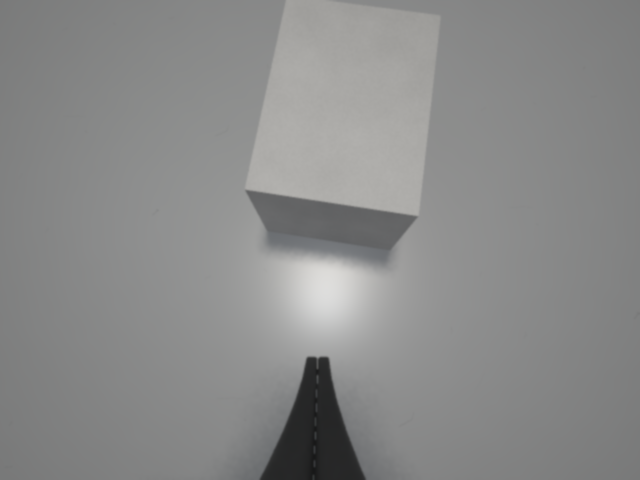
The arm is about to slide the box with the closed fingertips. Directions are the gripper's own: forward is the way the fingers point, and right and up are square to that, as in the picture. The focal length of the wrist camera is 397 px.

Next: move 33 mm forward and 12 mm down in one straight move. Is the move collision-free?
Yes

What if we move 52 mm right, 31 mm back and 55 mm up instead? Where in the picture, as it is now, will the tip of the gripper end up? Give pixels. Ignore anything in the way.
(532, 207)
